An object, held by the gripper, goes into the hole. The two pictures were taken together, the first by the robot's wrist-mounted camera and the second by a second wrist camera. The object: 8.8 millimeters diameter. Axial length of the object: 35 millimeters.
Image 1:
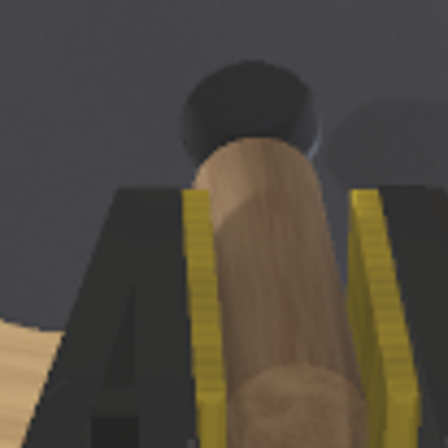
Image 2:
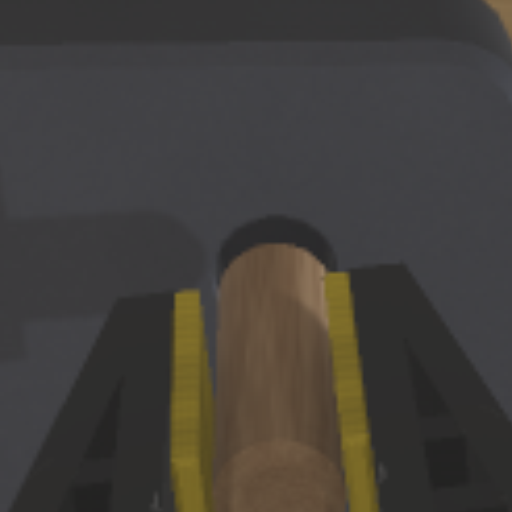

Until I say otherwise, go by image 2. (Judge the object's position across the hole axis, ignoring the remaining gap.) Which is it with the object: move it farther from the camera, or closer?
Move it farther from the camera, 1.6 mm.
